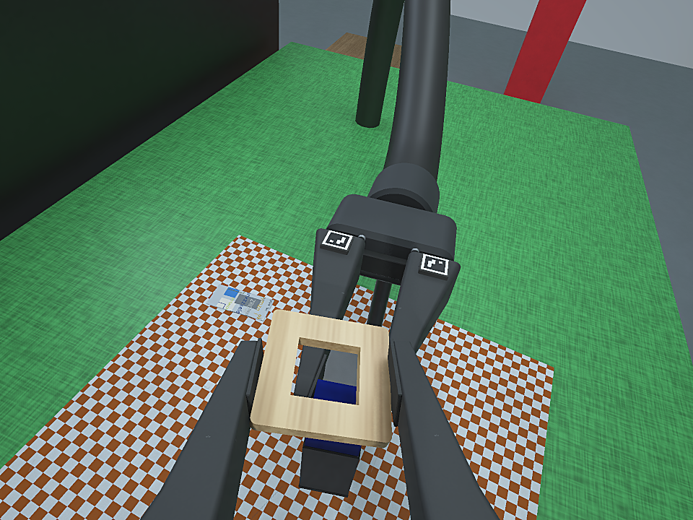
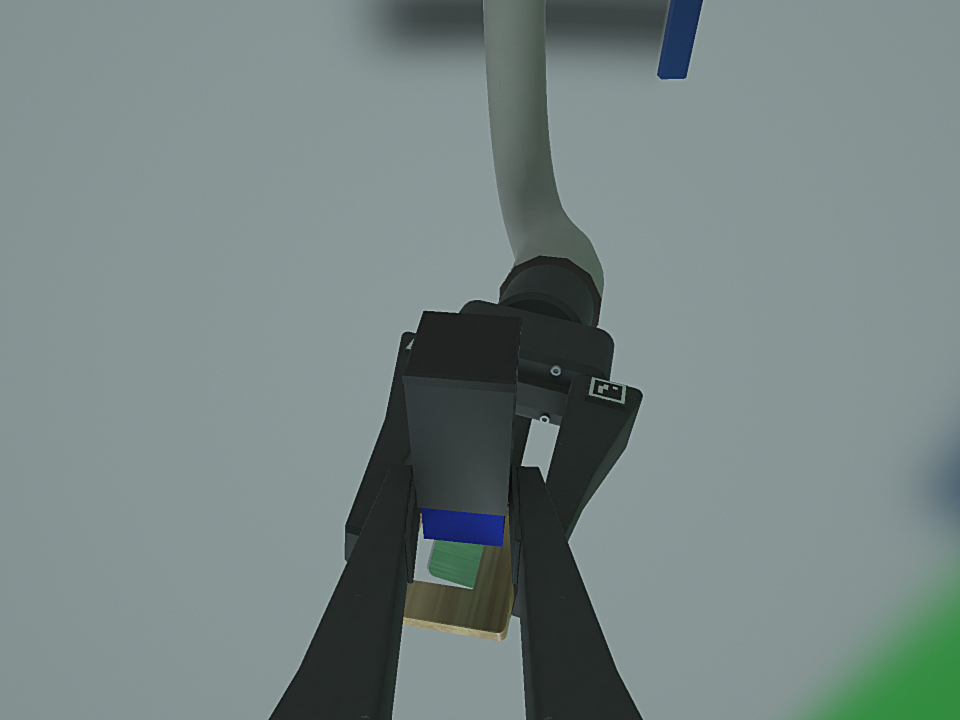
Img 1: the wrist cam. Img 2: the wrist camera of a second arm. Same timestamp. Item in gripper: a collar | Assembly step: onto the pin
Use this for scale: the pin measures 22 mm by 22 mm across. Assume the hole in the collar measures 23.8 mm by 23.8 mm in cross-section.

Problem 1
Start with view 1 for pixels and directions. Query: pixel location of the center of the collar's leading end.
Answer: (325, 376)
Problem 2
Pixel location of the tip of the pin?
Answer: (339, 408)
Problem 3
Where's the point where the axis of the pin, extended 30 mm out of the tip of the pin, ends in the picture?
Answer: (347, 367)
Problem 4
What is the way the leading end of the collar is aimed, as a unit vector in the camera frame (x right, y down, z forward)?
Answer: [-0.21, 0.70, 0.68]
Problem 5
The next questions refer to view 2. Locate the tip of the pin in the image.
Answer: (468, 509)
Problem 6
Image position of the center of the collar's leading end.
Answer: (444, 548)
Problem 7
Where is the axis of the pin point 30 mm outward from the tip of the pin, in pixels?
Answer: (468, 566)
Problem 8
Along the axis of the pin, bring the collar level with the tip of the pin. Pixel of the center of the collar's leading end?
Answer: (442, 509)
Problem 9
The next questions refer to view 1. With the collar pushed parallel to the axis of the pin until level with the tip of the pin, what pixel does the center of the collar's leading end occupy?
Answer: (321, 403)
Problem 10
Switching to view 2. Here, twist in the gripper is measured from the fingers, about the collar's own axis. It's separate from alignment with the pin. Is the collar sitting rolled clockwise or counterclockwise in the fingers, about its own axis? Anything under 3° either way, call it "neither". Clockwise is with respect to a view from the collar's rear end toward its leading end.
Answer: Clockwise
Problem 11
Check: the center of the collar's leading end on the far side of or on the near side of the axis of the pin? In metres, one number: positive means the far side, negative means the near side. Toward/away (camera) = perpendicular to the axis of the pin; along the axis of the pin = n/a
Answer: 0.0005
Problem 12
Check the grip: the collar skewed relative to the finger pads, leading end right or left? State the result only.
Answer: Left
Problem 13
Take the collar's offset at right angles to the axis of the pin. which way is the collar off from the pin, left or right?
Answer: left
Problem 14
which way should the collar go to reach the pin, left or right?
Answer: right
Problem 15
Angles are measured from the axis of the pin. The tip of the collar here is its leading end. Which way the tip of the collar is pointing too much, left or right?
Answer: It points too much to the left.
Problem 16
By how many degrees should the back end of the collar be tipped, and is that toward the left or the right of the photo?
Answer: 6°, toward the left.
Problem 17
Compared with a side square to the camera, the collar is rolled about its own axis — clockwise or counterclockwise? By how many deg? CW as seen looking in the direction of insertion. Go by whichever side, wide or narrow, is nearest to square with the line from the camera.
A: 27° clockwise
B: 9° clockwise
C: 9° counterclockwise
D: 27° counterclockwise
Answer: D
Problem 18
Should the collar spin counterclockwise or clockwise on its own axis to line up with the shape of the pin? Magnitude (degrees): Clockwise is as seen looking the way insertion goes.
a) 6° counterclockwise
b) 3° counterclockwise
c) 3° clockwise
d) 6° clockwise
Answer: d
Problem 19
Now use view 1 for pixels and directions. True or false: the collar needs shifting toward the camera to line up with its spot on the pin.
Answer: True
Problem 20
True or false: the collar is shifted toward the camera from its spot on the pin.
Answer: False
